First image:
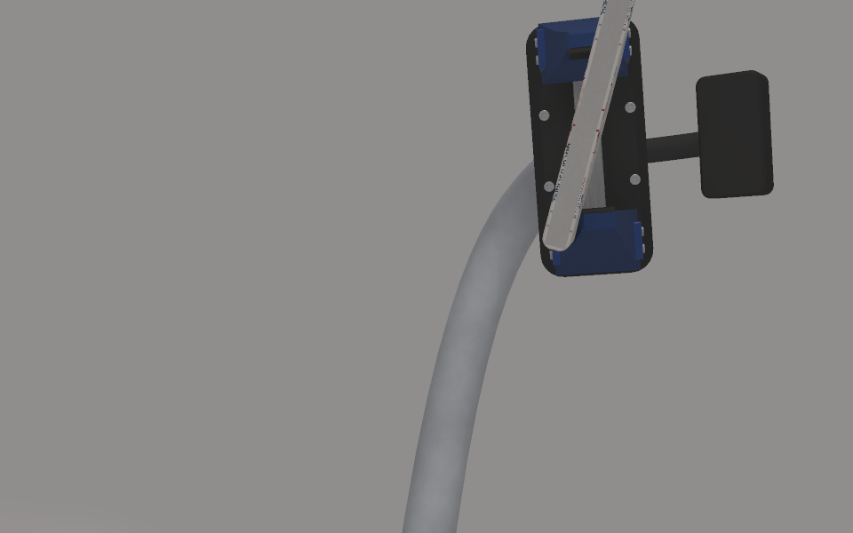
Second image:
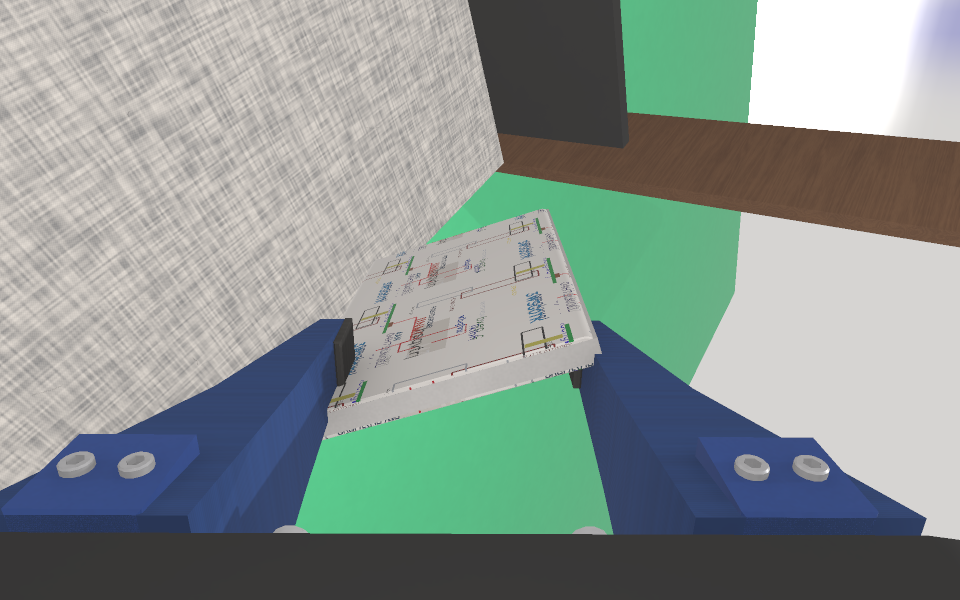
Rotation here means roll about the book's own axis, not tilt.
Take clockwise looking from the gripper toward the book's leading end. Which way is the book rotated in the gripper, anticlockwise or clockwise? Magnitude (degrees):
18 degrees anticlockwise

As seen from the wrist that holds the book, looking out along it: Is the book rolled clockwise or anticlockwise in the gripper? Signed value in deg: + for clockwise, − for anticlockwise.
-18

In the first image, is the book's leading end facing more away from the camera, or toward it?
Toward

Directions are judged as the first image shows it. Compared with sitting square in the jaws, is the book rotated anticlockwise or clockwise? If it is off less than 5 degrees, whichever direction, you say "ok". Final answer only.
Clockwise

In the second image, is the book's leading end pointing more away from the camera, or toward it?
Away

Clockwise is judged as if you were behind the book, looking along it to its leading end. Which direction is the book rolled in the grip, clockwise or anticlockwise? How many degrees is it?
18 degrees anticlockwise
